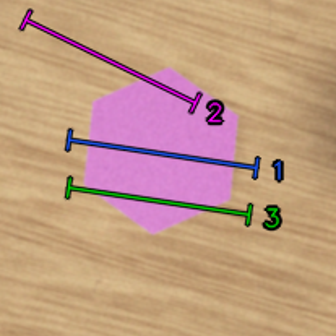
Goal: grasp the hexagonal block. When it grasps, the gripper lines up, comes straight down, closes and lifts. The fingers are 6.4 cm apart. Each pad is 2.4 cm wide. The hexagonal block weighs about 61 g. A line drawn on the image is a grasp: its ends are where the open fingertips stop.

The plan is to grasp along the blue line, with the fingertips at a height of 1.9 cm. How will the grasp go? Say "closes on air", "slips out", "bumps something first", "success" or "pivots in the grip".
success
